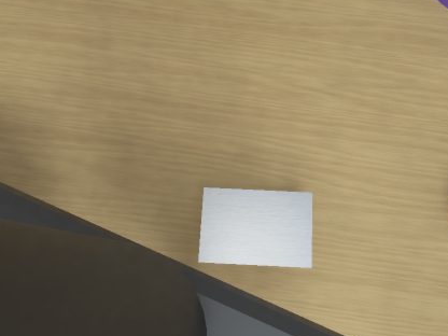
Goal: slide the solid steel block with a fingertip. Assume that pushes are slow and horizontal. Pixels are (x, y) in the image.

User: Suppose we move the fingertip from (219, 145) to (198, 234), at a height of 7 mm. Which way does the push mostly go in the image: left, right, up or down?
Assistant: down

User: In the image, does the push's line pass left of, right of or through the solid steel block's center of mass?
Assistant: Left of it

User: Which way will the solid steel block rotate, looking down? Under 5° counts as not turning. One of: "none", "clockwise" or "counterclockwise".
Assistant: counterclockwise
